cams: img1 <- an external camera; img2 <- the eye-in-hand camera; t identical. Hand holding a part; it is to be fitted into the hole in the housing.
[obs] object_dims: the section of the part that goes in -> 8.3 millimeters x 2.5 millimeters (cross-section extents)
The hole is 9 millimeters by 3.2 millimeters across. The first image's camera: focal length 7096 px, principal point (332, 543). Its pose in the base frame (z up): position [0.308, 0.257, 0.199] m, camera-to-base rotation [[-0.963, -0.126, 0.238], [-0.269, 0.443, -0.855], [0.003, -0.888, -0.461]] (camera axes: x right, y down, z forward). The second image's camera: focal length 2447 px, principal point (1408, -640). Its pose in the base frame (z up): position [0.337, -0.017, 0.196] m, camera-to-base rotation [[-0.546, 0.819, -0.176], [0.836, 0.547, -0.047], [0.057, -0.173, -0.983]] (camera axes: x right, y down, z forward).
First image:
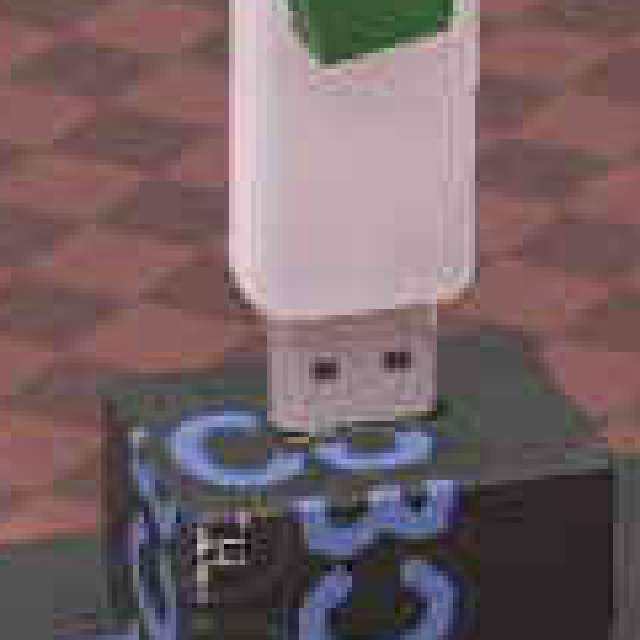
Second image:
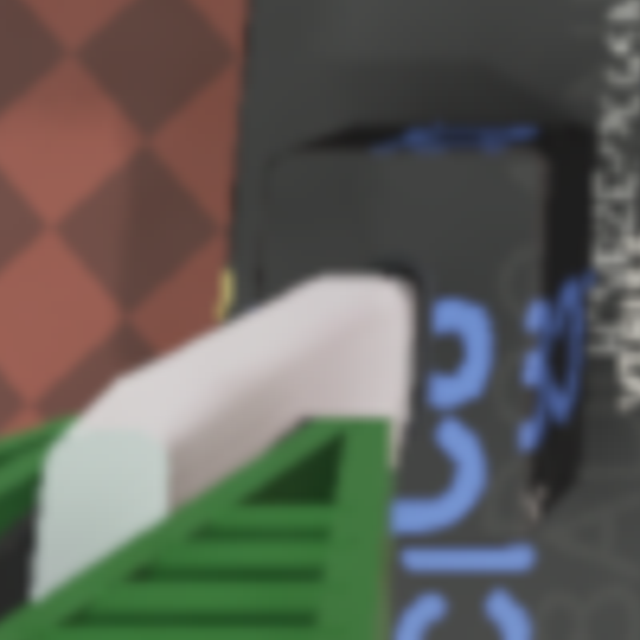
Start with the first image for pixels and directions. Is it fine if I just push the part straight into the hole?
Yes. It's lined up and straight, so slide it straight in.
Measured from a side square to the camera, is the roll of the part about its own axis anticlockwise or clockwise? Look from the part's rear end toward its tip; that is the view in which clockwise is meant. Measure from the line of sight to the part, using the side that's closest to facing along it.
Anticlockwise
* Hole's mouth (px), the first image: (357, 417)
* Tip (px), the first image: (352, 416)
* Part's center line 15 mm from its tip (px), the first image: (354, 133)
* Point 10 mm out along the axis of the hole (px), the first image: (358, 230)
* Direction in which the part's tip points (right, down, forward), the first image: [0.00, 0.89, 0.46]
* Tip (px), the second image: (392, 355)
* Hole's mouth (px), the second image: (392, 349)
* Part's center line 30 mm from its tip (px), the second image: (157, 507)
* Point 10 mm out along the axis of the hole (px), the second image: (325, 392)
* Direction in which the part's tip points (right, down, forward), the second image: [-0.06, 0.17, 0.98]
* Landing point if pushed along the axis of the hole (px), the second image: (393, 354)
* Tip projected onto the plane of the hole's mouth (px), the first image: (352, 419)
